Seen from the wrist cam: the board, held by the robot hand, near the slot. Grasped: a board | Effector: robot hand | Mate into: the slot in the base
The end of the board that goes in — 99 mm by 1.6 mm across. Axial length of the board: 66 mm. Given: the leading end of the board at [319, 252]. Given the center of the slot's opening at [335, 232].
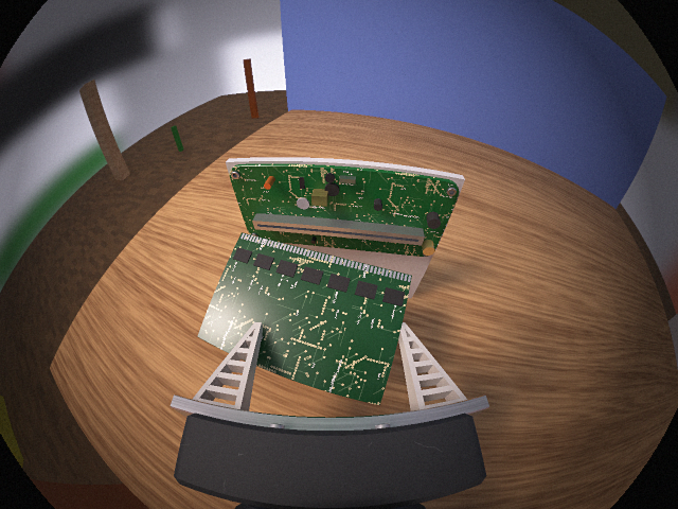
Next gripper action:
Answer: Tilt the board's rear end 7° right and 17° towards the camera, pivoting on its leading end. Shift the board 6.4 mm right and 1.7 mm away from the camera. Then guide it straight in.
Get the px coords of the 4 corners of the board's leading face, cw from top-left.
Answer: [245, 233], [407, 273], [406, 274], [246, 234]
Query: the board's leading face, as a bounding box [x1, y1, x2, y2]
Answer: [245, 233, 407, 274]
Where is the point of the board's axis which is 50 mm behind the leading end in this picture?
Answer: [288, 344]
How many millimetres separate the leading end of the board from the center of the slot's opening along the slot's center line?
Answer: 19.0 mm
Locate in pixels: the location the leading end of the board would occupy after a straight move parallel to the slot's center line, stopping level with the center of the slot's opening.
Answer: [325, 227]
